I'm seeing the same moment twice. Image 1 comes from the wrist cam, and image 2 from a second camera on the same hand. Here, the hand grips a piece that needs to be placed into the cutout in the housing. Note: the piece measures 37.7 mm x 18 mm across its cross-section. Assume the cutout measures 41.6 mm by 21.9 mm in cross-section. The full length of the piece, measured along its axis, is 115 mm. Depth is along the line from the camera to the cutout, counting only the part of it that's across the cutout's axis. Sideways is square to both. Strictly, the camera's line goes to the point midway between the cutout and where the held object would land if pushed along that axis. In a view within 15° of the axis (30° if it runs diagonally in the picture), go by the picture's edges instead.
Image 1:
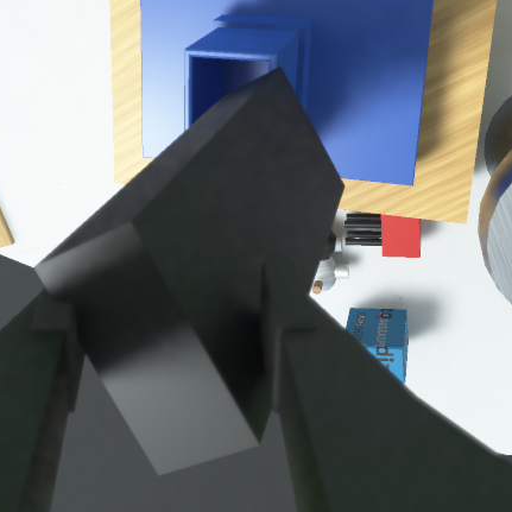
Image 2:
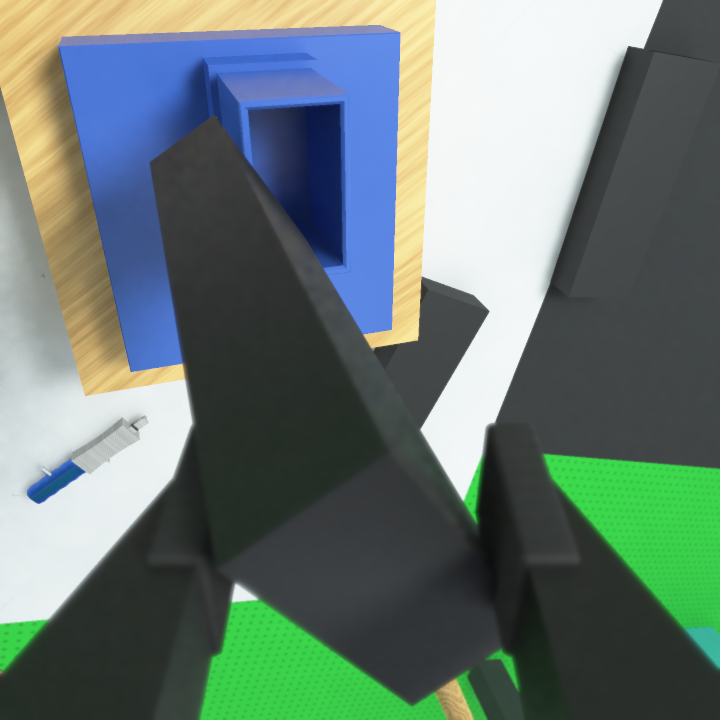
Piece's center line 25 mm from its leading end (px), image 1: (266, 167)
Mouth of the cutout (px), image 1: (227, 131)
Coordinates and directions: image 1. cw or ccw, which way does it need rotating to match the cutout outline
cw
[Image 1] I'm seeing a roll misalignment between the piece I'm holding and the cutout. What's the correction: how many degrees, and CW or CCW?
31° CW
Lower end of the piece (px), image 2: (233, 203)
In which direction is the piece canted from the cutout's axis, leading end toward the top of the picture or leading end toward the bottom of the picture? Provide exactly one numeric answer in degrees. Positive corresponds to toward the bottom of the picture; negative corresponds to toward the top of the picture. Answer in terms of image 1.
1
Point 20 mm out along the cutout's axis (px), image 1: (209, 152)
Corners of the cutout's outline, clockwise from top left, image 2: (248, 110), (341, 104), (343, 266), (262, 277)
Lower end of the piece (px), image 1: (284, 140)
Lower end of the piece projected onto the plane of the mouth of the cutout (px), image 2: (231, 200)
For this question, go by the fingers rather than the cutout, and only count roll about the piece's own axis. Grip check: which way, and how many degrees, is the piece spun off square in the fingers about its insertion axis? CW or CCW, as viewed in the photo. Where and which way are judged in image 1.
CCW 31°
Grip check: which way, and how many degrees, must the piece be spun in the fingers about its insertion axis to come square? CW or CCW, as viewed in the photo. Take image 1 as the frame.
CW 31°
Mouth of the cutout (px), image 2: (300, 195)
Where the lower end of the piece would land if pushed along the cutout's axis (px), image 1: (285, 138)
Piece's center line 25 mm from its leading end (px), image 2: (251, 245)
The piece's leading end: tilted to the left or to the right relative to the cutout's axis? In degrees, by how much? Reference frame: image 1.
0°
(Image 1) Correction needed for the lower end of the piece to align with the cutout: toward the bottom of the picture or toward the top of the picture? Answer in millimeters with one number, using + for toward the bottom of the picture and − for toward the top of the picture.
-0.4
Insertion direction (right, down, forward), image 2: [-0.30, -0.51, 0.80]
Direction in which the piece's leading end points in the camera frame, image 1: [0.30, -0.30, 0.90]
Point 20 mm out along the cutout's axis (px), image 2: (320, 223)
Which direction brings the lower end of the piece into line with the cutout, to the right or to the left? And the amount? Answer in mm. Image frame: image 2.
15.1 mm right
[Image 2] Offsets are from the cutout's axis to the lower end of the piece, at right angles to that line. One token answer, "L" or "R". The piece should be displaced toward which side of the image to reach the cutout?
R
